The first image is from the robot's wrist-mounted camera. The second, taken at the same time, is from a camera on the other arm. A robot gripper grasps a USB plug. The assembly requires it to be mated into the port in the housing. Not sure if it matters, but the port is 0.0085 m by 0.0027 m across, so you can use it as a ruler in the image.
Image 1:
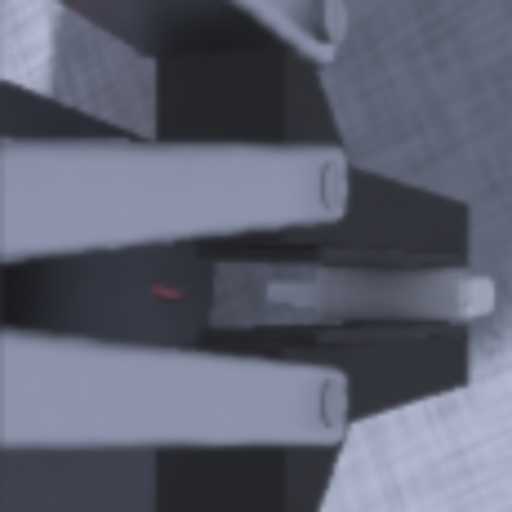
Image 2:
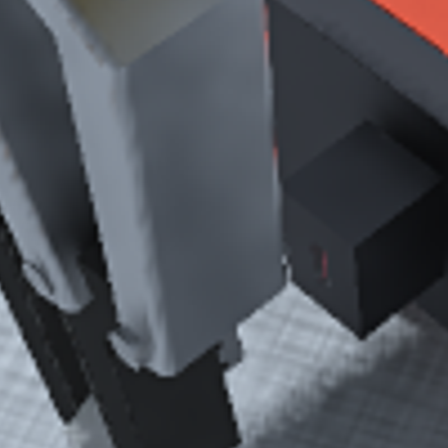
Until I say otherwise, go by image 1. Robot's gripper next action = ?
Twist the USB plug 8 deg clockwise, as seen from its tail end. Move the USB plug 1 mm closer to the camera. Then guide it straight in.
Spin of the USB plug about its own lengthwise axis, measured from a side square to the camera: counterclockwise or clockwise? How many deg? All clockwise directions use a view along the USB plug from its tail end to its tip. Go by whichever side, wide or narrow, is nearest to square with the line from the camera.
Unclear from this view: probably between 14 deg clockwise and 15 deg counterclockwise. I'd look again from closer, or from another side.
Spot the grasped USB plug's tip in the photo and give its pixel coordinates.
(282, 292)
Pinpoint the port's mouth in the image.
(171, 291)
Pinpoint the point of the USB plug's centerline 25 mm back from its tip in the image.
(480, 296)
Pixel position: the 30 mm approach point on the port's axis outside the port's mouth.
(396, 291)
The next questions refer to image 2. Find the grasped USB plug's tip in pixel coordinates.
(235, 335)
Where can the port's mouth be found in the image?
(320, 265)
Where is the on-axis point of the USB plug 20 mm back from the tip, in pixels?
(111, 428)
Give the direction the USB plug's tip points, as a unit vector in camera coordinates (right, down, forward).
[0.72, -0.57, 0.39]
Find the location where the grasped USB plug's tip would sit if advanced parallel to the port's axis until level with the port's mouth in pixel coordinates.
(320, 269)
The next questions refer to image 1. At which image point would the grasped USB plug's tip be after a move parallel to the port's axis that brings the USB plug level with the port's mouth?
(175, 292)
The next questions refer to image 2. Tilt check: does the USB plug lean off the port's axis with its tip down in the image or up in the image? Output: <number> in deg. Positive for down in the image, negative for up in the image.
1
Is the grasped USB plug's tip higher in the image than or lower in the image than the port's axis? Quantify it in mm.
Lower, 1 mm
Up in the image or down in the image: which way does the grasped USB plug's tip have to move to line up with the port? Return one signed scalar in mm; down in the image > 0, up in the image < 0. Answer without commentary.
-1
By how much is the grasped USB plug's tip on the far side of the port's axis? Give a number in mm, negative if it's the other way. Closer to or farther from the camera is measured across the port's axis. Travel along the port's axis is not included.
1
